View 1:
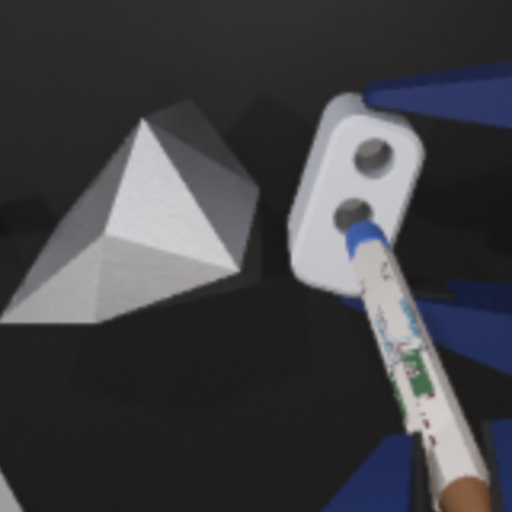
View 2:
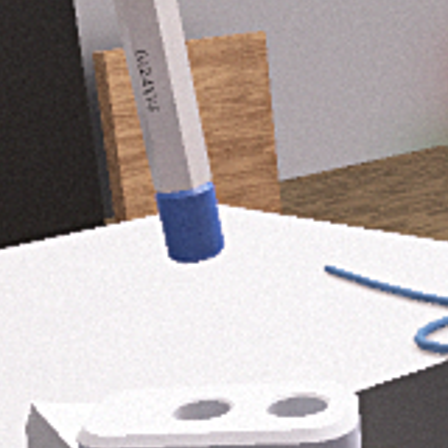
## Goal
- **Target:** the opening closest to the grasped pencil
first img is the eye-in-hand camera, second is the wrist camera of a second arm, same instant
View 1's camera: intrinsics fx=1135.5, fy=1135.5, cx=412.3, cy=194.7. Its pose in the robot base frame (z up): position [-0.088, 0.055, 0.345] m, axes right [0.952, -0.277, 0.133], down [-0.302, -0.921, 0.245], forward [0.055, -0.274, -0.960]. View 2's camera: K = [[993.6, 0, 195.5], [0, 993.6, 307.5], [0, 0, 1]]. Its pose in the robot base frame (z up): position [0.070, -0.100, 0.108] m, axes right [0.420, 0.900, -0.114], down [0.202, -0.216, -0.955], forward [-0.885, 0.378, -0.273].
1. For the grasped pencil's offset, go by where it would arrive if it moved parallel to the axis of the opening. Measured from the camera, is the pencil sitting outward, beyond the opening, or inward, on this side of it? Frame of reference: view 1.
Inward
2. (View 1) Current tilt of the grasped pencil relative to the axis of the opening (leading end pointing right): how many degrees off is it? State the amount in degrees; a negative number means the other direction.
-2
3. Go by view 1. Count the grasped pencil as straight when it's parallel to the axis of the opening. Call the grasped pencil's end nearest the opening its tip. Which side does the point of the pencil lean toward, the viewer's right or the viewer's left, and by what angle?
The viewer's left, 2°
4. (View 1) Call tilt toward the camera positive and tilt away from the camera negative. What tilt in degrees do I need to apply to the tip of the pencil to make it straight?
-6°
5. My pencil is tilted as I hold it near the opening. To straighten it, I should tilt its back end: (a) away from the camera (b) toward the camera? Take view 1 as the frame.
b
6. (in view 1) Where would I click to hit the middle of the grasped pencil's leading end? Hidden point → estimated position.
(364, 238)
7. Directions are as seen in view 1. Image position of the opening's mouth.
(355, 219)
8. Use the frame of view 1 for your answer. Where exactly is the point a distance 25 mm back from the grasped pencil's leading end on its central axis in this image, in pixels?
(379, 277)
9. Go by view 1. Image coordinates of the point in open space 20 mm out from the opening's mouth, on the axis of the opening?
(360, 239)
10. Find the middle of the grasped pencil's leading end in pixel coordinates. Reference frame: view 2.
(197, 255)
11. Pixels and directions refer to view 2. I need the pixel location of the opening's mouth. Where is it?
(200, 408)
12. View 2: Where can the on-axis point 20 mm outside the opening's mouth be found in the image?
(188, 304)
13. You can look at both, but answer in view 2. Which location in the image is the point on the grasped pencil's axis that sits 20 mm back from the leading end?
(174, 145)
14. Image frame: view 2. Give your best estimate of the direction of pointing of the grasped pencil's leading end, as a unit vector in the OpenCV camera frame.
[0.20, 0.92, 0.33]
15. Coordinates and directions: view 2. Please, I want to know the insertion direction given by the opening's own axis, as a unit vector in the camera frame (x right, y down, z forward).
[0.11, 0.96, 0.26]
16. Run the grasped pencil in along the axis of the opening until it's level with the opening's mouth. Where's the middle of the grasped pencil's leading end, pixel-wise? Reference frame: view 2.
(215, 406)
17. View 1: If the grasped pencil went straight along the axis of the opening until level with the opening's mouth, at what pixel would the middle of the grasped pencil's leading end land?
(356, 210)
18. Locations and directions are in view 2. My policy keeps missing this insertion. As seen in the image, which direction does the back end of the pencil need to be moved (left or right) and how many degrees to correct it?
Right, 5 degrees
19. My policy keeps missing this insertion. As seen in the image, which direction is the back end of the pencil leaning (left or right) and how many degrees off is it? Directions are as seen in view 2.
Left, 5 degrees
